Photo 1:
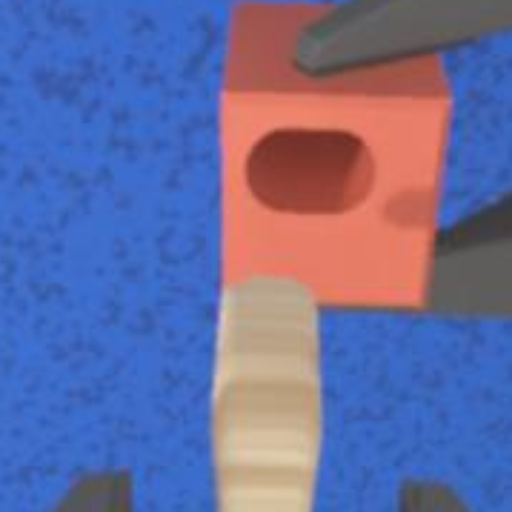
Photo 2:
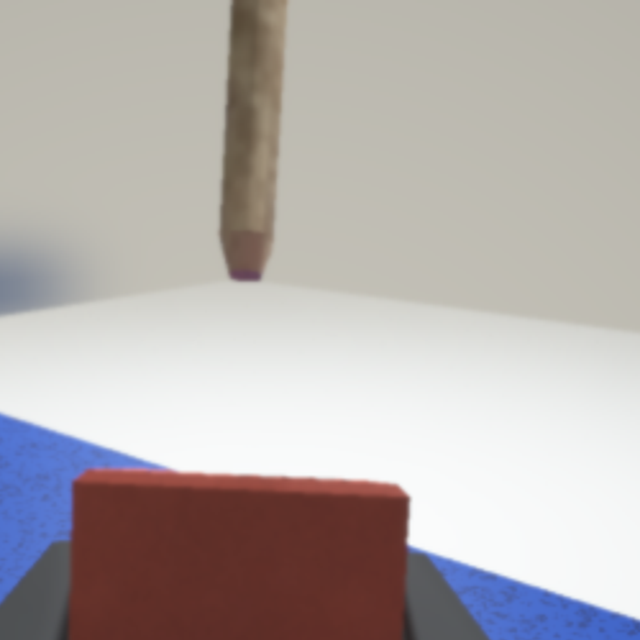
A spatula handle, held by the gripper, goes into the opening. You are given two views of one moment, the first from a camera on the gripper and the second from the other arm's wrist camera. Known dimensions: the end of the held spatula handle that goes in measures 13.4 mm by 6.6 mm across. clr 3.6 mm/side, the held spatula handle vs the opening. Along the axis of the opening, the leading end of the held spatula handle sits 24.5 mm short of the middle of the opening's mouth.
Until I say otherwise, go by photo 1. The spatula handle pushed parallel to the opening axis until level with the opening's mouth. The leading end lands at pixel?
[271, 215]
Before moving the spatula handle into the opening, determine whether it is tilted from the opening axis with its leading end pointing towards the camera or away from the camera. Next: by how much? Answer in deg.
1° away
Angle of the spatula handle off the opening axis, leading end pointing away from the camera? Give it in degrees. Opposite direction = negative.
1
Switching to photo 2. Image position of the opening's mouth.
[294, 476]
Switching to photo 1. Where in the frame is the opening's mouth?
[310, 172]
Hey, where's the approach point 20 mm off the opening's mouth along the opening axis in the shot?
[312, 229]
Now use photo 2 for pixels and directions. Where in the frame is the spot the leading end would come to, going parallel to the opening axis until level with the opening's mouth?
[236, 473]
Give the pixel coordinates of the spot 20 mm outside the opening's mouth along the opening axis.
[303, 308]
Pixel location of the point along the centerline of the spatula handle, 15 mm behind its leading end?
[251, 149]
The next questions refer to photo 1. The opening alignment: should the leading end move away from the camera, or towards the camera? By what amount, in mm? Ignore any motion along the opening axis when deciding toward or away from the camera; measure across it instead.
7 mm towards
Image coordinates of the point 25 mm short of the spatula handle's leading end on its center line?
[267, 382]
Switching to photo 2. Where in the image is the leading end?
[244, 276]
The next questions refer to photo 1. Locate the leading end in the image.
[269, 289]
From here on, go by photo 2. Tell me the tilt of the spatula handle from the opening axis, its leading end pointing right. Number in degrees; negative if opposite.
-1
